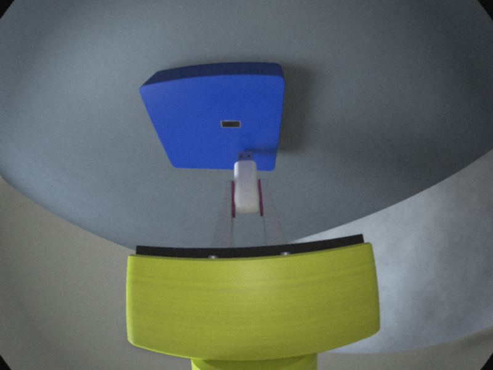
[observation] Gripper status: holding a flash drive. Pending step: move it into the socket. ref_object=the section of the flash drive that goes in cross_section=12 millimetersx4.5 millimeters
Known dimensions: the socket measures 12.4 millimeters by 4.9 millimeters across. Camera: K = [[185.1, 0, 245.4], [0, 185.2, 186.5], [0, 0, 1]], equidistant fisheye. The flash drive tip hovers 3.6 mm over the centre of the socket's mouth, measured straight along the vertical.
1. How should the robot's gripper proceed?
Tilt the flash drive's tail end 5 degrees to the left and 7 degrees further from the camera, pivoting on its leading end. Move the flash drive 0.013 m to the left and 0.023 m nearer to the camera. Then guide it straight in.

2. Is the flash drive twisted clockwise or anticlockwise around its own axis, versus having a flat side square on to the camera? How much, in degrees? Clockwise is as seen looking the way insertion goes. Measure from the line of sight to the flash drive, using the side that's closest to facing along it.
Anticlockwise, 1 degree

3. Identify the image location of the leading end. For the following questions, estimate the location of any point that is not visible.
[244, 153]

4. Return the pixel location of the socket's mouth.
[230, 124]

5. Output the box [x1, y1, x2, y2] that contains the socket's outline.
[221, 121, 240, 126]

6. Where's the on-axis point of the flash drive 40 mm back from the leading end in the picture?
[246, 197]

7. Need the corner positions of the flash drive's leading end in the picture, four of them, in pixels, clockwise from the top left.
[236, 151], [252, 150], [252, 155], [237, 156]

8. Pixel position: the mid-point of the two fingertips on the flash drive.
[246, 182]

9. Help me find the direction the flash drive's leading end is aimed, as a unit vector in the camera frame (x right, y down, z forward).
[-0.03, -0.77, 0.63]

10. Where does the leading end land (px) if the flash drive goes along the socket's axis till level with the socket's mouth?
[245, 150]
